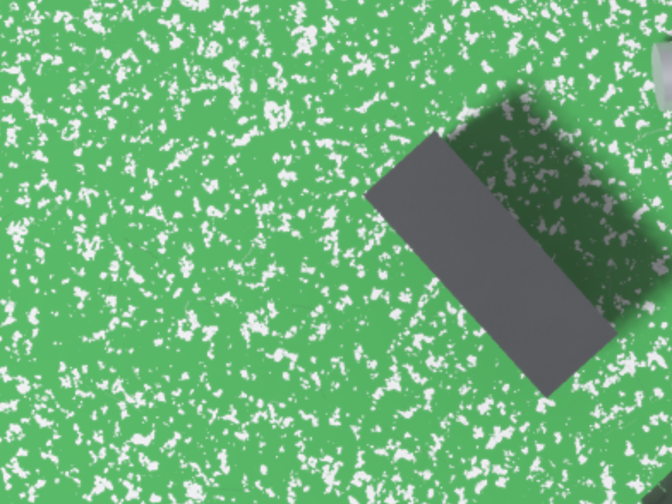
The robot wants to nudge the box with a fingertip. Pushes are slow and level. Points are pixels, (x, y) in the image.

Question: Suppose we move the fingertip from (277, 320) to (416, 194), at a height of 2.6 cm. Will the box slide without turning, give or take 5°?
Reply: No
